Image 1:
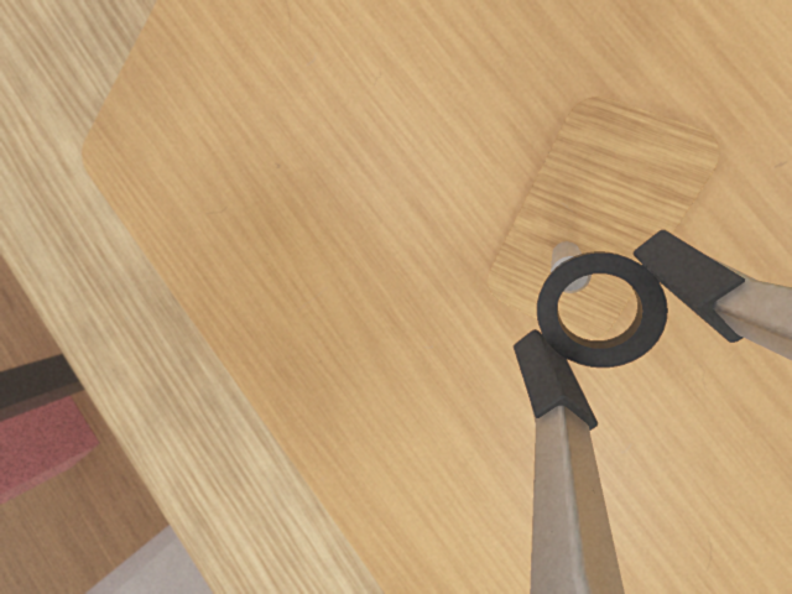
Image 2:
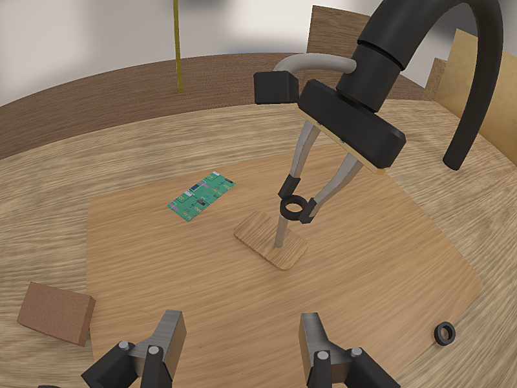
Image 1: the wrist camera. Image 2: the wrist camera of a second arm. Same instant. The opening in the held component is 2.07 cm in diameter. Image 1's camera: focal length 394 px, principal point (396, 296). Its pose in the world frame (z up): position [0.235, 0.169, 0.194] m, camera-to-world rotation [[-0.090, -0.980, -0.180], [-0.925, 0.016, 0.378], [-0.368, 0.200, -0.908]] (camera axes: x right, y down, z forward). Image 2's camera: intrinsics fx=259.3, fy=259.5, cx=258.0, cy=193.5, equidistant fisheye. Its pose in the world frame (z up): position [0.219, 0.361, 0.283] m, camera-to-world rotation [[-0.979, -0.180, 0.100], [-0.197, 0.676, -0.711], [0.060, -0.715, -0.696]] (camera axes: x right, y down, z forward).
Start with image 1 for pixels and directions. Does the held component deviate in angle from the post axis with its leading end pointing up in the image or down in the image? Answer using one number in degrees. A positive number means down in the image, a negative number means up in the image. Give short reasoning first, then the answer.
Leading end at (596, 306)
10 mm back along its center line: (598, 312)
If it were straight, that would be at (599, 314)
The difference has a component of 1.6 px up in the image
At about 3.62 px/mm, that's 1.6 / 3.62 = 0.4 mm
Its rear end leans asin(0.4 / 10) = 2° that way, so its leading end points down in the image
=> +2

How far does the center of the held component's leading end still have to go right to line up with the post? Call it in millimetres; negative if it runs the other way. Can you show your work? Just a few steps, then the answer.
Leading end at (596, 306), post at (570, 275)
Gap along the axis ≈ 1.0 mm
Pushed straight on, it lands at (595, 305)
Its miss has a component of 28.1 px right
Scale that way ≈ 3.73 px/mm
Offset = 28.1 / 3.73 = 7.5 mm
=> -7.5

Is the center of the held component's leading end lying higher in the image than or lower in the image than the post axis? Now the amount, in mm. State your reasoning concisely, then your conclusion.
Leading end at (596, 306), post at (570, 275)
Gap along the axis ≈ 1.0 mm
Pushed straight on, it lands at (595, 305)
Its miss has a component of 28.3 px down in the image
Scale that way ≈ 3.34 px/mm
Offset = 28.3 / 3.34 = 8.5 mm
=> lower, 8.5 mm
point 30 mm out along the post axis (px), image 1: (575, 295)
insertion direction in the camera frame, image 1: [0.37, -0.20, 0.91]
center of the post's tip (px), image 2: (284, 213)
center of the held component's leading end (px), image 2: (293, 210)
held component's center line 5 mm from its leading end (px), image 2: (294, 207)
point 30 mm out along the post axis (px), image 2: (288, 194)
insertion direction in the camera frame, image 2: [-0.06, 0.72, 0.70]
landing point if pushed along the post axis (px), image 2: (293, 210)

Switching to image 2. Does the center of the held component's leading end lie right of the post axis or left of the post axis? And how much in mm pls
right, 8.9 mm

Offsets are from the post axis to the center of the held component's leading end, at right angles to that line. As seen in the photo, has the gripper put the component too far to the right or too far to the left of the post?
It has put it too far to the right.
